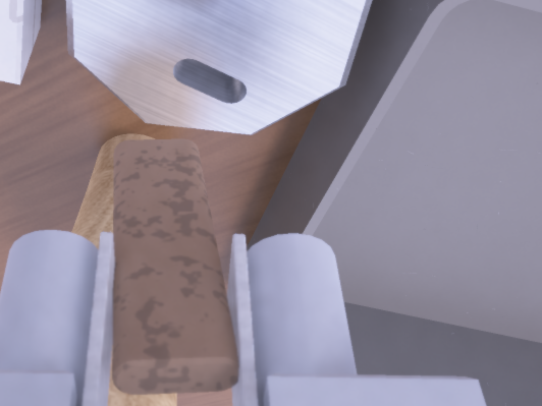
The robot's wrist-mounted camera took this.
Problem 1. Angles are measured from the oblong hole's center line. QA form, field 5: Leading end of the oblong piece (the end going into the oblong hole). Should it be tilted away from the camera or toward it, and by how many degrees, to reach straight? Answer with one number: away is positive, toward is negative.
-17°
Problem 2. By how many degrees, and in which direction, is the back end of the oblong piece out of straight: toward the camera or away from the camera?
17°, toward the camera
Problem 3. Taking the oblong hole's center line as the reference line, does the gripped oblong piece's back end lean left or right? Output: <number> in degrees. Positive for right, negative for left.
7
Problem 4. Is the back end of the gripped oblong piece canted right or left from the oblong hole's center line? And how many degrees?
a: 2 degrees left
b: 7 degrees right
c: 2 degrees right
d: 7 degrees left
b
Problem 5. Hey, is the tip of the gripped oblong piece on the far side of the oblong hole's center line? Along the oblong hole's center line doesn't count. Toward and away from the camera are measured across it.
No
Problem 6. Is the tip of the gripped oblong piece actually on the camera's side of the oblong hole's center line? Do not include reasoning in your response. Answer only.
Yes
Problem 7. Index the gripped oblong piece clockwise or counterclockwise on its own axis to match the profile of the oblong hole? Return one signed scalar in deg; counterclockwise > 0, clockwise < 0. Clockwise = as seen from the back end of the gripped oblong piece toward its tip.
-26
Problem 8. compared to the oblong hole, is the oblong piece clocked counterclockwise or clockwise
counterclockwise
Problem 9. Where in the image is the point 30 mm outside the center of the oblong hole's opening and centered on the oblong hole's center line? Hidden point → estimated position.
(200, 190)
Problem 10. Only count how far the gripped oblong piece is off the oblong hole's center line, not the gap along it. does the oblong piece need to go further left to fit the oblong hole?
no
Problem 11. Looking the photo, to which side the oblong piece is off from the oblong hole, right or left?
Left
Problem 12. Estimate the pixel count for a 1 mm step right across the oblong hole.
5.0
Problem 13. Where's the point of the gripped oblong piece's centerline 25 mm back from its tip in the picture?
(163, 232)
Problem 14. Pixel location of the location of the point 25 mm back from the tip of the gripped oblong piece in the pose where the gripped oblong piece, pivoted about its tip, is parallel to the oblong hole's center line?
(139, 265)
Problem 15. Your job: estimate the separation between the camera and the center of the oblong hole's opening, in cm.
15.3 cm
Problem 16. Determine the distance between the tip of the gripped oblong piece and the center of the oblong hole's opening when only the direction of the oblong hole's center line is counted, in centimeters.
2.54
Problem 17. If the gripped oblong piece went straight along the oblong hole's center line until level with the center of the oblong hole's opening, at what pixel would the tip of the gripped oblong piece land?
(169, 62)
